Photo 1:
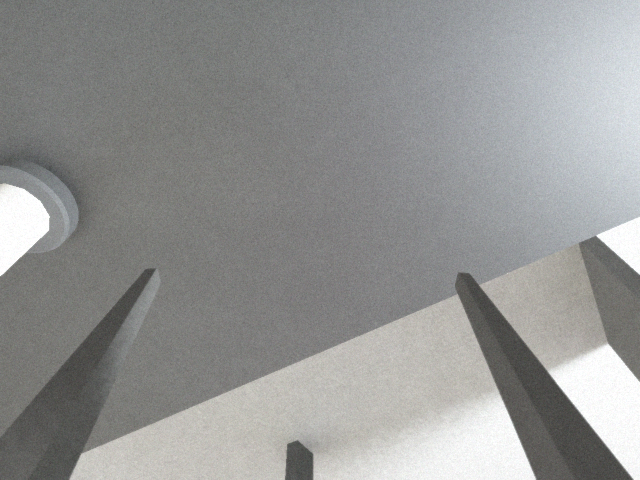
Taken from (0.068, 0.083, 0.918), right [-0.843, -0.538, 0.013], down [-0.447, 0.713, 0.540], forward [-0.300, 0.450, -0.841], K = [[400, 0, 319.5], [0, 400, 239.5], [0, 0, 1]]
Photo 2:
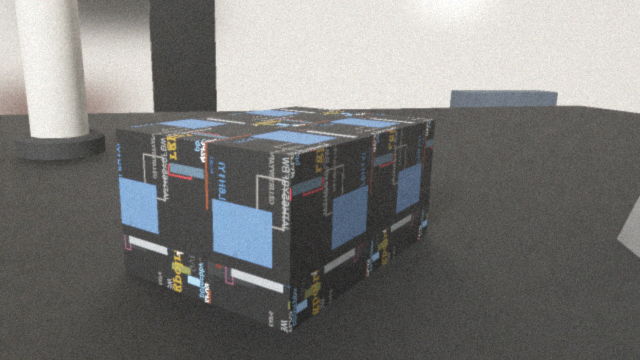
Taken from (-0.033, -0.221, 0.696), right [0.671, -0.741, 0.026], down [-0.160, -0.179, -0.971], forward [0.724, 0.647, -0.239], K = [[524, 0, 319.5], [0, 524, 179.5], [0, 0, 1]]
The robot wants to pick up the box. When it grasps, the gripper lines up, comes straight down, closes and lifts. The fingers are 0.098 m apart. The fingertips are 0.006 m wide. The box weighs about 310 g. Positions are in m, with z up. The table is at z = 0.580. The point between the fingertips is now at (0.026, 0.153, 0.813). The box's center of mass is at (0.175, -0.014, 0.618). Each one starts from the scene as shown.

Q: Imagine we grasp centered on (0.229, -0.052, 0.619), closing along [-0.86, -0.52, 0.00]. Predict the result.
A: It slips out as the fingers close.

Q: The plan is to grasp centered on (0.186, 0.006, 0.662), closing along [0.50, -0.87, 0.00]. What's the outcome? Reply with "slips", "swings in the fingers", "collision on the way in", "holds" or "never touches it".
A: never touches it
